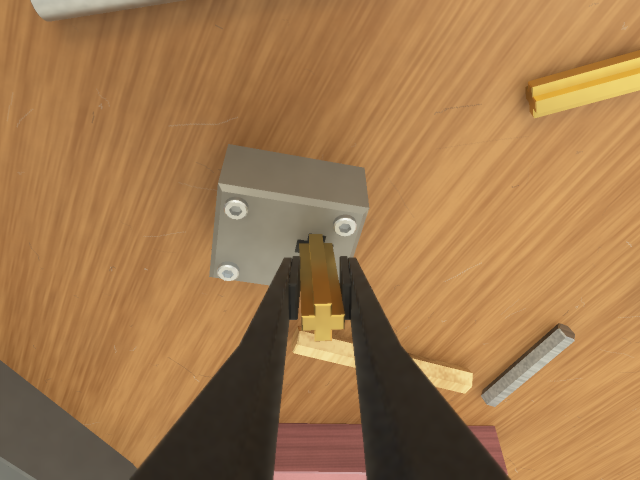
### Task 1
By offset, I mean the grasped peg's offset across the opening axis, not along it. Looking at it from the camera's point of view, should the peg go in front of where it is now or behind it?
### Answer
behind

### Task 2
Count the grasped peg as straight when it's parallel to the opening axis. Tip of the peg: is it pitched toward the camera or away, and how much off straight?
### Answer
Away, 17.1°

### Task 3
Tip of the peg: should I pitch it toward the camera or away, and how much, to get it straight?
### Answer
Toward, 17.1°

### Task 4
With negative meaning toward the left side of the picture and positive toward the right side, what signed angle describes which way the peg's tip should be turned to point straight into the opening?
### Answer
+2.5°

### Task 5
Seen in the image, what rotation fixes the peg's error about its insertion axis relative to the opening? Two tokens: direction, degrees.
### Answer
clockwise 11.4

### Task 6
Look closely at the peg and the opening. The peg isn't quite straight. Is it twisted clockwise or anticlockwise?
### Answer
anticlockwise
